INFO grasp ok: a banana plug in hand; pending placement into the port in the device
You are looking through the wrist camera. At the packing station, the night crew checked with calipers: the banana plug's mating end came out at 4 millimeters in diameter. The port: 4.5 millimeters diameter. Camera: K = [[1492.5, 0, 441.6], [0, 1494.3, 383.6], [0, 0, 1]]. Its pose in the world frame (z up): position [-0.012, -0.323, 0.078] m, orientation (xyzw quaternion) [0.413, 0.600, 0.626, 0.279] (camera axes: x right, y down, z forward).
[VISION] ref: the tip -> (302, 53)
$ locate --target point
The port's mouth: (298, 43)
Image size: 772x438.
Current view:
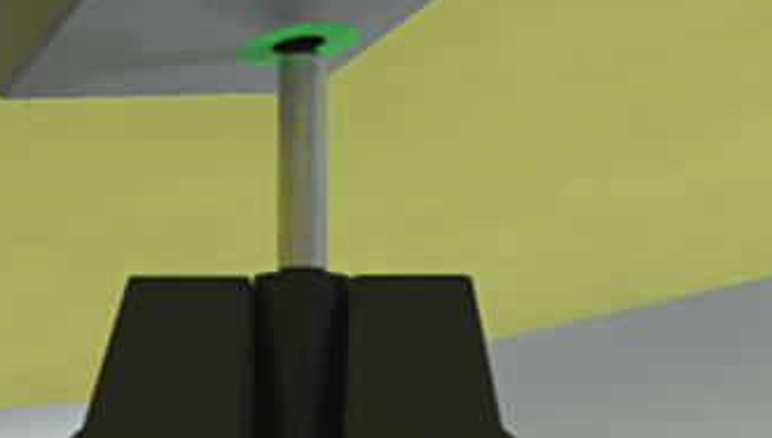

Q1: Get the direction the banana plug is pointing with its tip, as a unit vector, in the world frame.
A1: [-0.10, 0.15, -0.98]
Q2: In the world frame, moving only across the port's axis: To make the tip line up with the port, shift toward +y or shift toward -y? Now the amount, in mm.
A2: 0.8 mm -y
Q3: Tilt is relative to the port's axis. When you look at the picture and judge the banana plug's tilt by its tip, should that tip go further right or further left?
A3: The tip should go further left.
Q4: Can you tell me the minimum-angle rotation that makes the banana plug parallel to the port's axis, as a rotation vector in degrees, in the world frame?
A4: [-9, -5, 0]
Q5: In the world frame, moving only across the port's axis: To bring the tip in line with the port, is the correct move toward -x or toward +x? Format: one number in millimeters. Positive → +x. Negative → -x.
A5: -1.0
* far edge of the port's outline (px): (299, 52)
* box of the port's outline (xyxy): [270, 34, 326, 53]
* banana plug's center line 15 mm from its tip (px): (302, 239)
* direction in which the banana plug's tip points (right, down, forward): [0.00, -1.00, 0.06]
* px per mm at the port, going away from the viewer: 3.8
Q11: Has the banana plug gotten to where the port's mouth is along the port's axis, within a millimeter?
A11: yes
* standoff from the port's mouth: 0.4 mm
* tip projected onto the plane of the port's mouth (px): (301, 48)
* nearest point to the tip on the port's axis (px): (299, 48)
